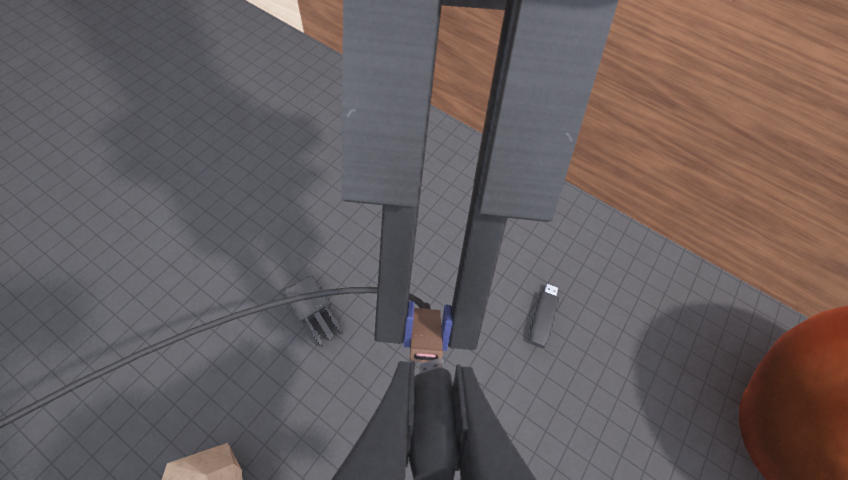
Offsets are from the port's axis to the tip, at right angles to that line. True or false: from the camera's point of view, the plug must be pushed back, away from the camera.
True
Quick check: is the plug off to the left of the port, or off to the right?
It's off to the right.
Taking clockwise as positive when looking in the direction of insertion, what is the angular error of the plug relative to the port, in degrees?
-28.1°
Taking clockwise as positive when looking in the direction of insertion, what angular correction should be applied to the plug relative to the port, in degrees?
28.1°
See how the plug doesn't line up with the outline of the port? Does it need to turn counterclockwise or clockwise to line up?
clockwise
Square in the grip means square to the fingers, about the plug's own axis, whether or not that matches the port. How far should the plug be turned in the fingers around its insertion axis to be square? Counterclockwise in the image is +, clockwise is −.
-28.1°
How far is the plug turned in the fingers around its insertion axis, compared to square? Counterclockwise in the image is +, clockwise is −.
28.1°
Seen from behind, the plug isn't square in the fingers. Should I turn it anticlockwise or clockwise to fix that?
clockwise
